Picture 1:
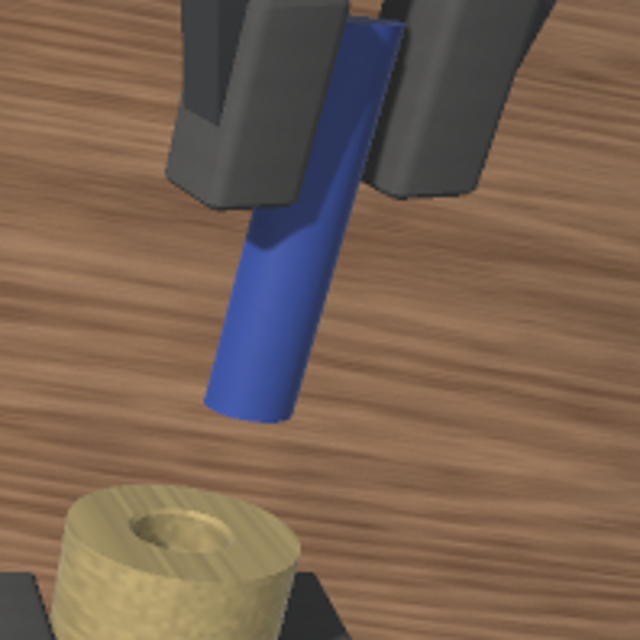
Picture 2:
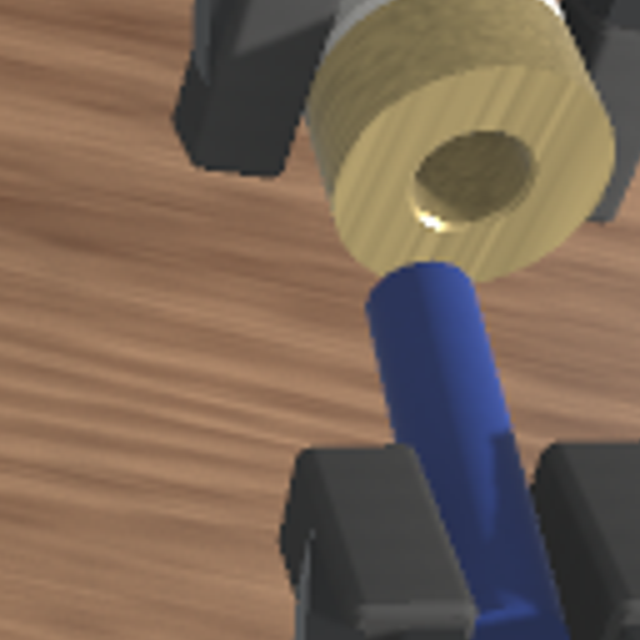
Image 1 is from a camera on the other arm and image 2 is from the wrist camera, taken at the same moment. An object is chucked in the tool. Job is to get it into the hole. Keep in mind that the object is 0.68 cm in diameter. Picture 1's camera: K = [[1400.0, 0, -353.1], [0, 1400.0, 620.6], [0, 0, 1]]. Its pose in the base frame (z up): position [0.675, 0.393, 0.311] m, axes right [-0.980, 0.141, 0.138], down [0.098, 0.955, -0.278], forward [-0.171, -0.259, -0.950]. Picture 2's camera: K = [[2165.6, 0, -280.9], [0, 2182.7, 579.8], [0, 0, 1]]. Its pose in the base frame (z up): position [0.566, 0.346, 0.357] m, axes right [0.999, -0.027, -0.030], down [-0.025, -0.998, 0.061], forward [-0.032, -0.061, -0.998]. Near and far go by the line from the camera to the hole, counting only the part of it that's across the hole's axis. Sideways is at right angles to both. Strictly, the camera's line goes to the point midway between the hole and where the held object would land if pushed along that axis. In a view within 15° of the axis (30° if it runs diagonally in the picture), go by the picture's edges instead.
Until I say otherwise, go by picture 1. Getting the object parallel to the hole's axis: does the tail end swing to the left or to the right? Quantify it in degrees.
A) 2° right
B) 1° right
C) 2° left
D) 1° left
C

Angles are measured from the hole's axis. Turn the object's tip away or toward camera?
away

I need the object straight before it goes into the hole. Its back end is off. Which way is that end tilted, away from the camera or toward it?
Away from the camera.

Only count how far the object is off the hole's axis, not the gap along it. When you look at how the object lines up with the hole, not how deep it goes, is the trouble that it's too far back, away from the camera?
Yes

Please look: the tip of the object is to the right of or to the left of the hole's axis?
Right

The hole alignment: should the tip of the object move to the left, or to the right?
Left

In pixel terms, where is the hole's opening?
[181, 529]

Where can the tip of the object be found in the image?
[247, 407]

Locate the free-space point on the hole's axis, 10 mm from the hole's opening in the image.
[205, 414]

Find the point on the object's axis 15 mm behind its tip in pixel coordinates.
[299, 218]

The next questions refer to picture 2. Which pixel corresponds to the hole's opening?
[472, 182]

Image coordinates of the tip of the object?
[419, 301]

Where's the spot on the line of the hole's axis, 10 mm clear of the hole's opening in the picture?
[508, 280]

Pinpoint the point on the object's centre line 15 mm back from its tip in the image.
[461, 469]

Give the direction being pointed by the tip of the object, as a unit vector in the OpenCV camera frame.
[0.05, -0.74, 0.67]

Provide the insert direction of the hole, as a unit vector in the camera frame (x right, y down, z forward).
[0.00, -0.74, 0.67]

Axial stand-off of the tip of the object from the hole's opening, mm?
9.5 mm

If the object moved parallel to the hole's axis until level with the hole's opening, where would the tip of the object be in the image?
[389, 208]

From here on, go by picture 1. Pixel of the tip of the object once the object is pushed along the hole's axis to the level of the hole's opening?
[223, 514]

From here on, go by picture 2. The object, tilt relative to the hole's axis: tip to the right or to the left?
Right

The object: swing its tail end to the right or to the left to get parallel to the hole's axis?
Right
